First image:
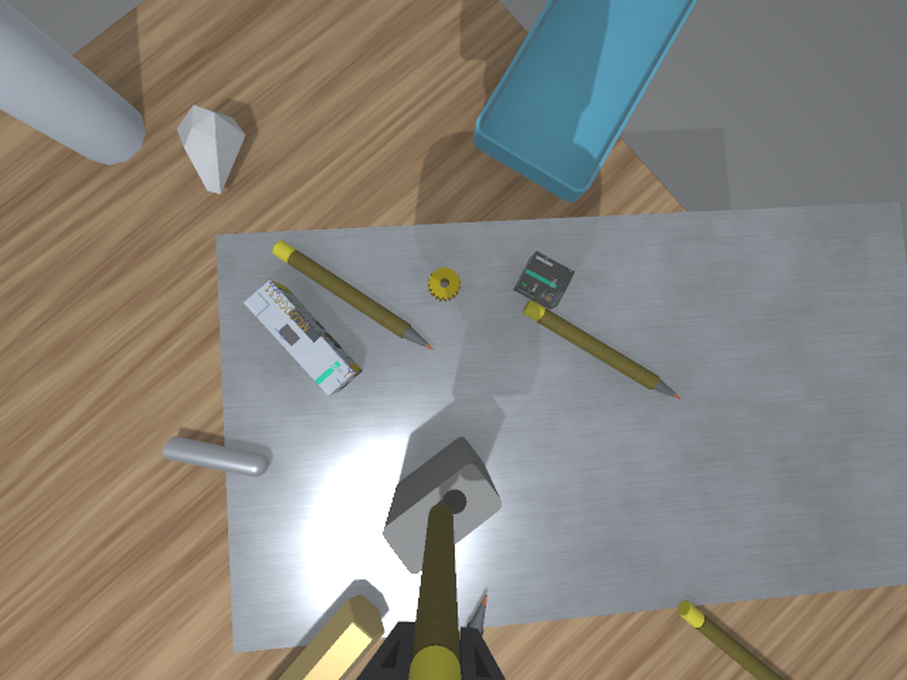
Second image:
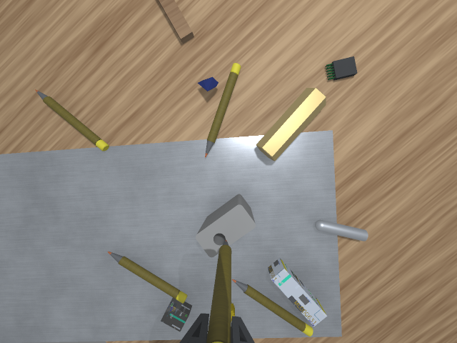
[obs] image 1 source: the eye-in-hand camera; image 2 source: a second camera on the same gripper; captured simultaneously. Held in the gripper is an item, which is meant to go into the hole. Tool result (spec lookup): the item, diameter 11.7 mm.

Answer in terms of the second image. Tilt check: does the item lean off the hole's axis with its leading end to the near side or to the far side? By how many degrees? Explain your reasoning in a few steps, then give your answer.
If it were straight, the item would be seen about 22° from end-on
It's seen about 24° from end-on
Its back end leans 24 - 22 = 2° to the far side, so its leading end points to the near side
Final answer: Near side, 2°

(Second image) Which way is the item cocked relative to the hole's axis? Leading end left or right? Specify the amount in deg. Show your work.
Leading end at (226, 240)
50 mm back along its center line: (224, 267)
If it were straight, that would be at (222, 264)
The difference has a component of 2.3 px right
At about 1.26 px/mm, that's 2.3 / 1.26 = 1.8 mm
Its back end leans asin(1.8 / 50) = 2° that way, so its leading end points left
Final answer: Left, 2°

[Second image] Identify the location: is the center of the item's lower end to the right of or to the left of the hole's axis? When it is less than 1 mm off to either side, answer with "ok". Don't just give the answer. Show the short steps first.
Leading end at (226, 240), hole at (219, 239)
Gap along the axis ≈ 0.2 mm
Pushed straight in, it lands at (226, 240)
Its miss has a component of 6.7 px right
Scale that way ≈ 0.95 px/mm
Offset = 6.7 / 0.95 = 7.1 mm
Final answer: Right
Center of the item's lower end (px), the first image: (441, 500)
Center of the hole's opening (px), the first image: (454, 501)
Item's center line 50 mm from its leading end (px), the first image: (439, 541)
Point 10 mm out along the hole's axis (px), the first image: (455, 509)
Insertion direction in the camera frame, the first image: [-0.05, 0.04, 1.00]
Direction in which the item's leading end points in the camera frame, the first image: [-0.02, 0.08, 1.00]
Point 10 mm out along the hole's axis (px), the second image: (218, 243)
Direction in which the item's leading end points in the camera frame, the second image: [0.02, -0.08, 1.00]
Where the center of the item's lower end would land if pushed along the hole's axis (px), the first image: (441, 500)

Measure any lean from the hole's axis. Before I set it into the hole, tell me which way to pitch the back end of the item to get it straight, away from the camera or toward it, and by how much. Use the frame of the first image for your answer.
Away from the camera by 2°
